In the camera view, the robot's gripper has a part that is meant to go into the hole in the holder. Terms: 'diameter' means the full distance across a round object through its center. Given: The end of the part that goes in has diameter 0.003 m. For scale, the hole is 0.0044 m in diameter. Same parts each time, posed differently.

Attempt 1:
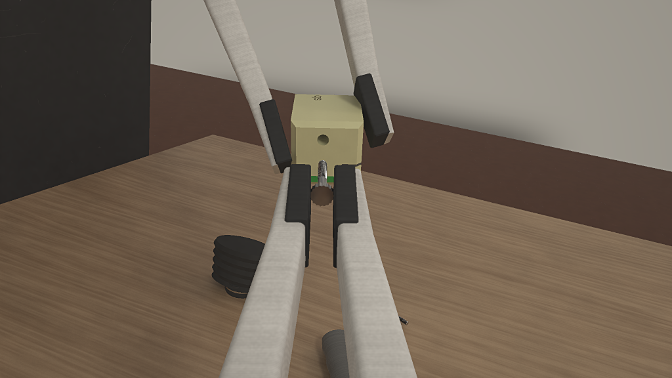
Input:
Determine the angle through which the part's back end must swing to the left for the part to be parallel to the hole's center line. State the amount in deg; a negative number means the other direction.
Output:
0
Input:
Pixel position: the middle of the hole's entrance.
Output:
(323, 140)
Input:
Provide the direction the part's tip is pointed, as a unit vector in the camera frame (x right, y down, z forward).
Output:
[-0.01, -0.48, 0.88]

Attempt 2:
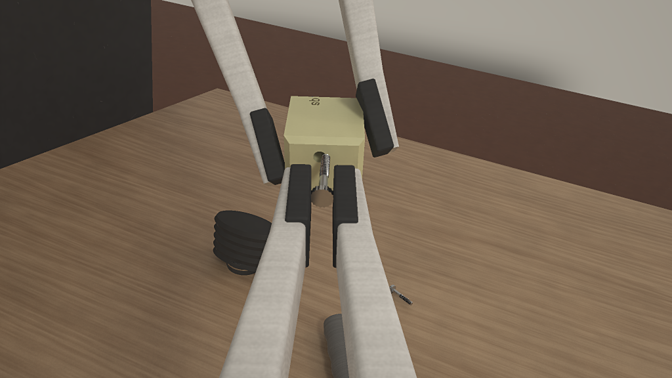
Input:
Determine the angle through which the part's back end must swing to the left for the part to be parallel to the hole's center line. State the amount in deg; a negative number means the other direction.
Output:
-2
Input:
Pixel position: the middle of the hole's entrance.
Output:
(319, 157)
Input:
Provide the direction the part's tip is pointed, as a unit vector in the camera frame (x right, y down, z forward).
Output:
[0.04, -0.62, 0.79]

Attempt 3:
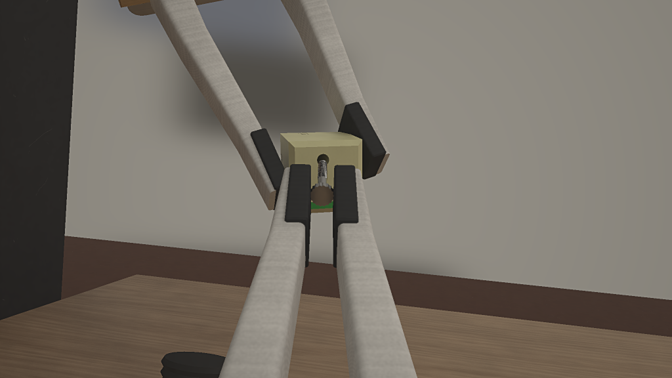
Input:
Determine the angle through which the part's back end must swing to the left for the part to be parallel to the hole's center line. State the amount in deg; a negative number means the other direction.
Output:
-10
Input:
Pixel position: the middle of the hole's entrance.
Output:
(323, 160)
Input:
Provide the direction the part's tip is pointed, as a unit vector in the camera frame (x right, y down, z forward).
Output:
[-0.01, -0.48, 0.88]

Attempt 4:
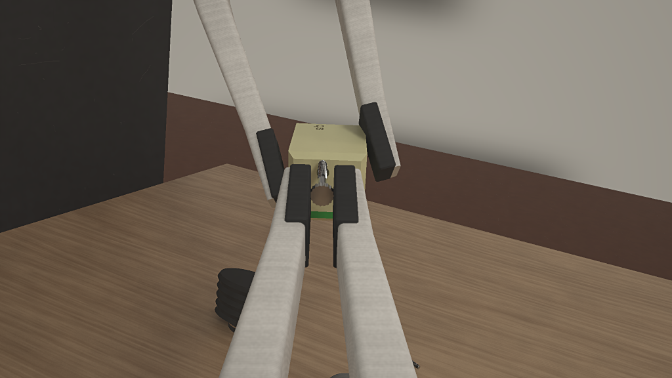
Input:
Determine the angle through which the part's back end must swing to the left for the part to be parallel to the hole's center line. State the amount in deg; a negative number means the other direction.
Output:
3
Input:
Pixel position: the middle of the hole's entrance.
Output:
(322, 172)
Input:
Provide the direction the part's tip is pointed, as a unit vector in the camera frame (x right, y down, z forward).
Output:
[-0.01, -0.48, 0.88]
